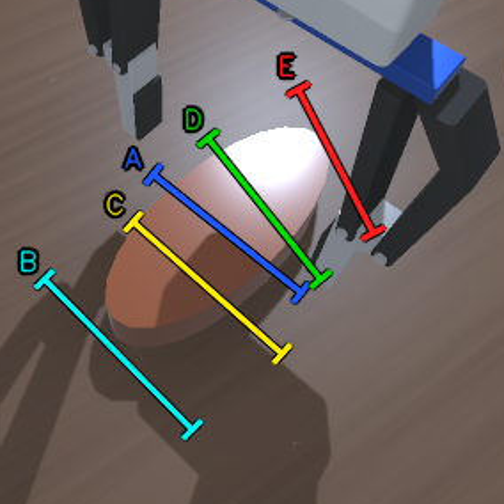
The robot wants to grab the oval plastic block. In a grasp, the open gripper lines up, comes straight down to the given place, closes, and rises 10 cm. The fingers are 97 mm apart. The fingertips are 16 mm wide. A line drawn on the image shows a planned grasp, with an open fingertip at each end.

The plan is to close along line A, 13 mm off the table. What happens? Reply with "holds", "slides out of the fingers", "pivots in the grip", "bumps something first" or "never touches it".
holds
